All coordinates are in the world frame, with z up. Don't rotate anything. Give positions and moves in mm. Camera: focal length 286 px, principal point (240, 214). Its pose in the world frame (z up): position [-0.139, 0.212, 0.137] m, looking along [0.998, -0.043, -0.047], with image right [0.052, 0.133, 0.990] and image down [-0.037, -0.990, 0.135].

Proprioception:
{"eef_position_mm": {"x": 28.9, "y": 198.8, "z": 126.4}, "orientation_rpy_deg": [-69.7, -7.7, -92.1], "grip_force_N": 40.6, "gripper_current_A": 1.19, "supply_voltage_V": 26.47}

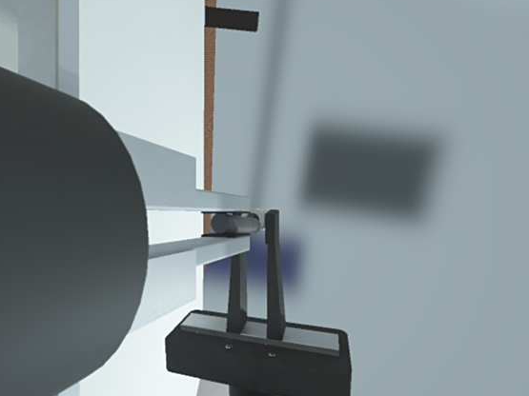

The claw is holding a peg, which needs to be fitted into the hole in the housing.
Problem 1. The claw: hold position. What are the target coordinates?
{"x": 28.9, "y": 198.8, "z": 126.4}
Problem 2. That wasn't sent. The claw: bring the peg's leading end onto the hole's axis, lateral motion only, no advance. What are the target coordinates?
{"x": 29.5, "y": 202.2, "z": 123.9}
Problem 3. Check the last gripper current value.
1.19 A
